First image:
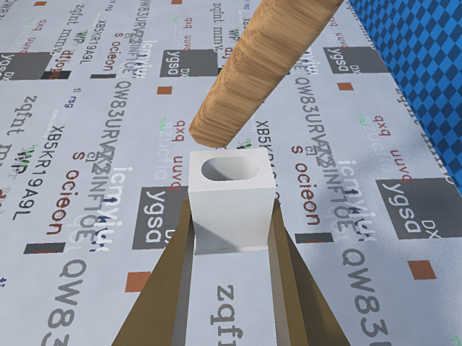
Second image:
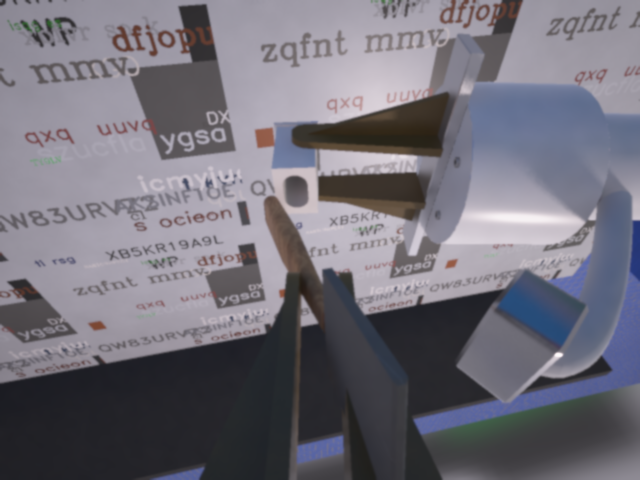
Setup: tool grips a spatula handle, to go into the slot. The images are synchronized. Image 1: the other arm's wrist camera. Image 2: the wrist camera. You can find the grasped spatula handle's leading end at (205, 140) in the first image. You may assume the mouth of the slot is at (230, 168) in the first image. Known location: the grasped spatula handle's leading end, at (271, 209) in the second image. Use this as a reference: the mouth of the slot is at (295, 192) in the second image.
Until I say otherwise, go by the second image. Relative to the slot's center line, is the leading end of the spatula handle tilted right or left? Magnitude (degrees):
11 deg left
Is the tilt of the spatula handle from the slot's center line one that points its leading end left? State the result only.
Yes
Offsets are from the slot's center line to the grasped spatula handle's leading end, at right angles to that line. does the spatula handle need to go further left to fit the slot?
no
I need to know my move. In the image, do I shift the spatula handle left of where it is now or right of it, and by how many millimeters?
Right of it, 11 mm
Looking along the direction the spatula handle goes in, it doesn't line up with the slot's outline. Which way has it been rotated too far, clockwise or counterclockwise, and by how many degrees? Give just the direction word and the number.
clockwise 3
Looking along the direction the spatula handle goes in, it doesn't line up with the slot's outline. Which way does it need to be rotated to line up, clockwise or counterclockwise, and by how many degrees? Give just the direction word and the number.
counterclockwise 3
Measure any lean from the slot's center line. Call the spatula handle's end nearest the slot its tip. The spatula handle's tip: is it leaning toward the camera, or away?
away
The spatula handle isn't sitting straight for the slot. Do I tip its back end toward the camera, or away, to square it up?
Away
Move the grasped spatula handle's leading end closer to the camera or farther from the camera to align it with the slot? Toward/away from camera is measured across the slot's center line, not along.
Closer
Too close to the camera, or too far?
Too far.
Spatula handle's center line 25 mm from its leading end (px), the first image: (236, 96)
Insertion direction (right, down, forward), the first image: [0.00, 0.71, 0.70]
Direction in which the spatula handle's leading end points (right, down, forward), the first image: [-0.45, 0.45, 0.77]
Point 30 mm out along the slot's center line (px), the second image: (293, 237)
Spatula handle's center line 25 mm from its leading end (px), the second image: (278, 224)
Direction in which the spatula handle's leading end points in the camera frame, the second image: [-0.25, -0.34, 0.91]
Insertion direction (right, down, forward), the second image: [-0.01, -0.74, 0.67]
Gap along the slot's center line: 2 mm
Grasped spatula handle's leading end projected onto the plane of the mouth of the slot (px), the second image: (271, 205)
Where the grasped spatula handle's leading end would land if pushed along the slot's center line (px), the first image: (205, 145)
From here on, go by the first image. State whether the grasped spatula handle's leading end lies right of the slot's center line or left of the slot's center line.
Left
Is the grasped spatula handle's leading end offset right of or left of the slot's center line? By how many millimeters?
9 mm left
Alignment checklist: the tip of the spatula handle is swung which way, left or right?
left
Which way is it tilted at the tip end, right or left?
left
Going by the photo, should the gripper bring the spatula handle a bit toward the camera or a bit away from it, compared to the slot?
A bit toward the camera, 13 mm.
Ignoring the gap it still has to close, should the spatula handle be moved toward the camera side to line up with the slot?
Yes
